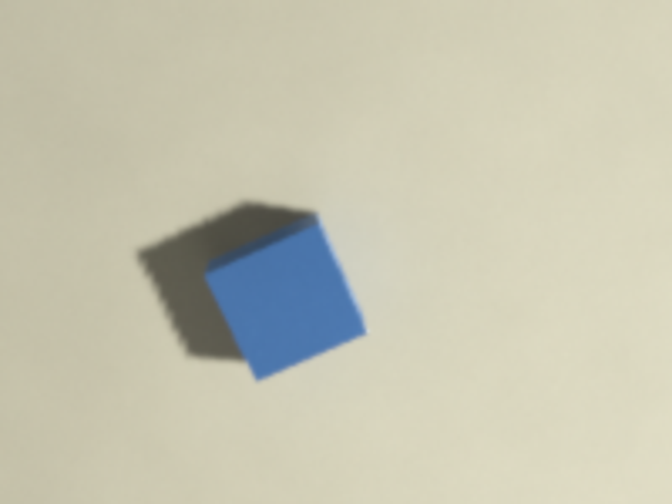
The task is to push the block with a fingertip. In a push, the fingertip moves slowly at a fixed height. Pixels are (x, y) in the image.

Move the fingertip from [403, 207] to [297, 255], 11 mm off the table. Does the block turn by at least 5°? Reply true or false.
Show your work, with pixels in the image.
In the image, it goes mostly left.
The center of mass is at [287, 296].
The push's line passes above the center of mass.
Pushing left, above the center of mass, turns it counterclockwise.
Answer: true
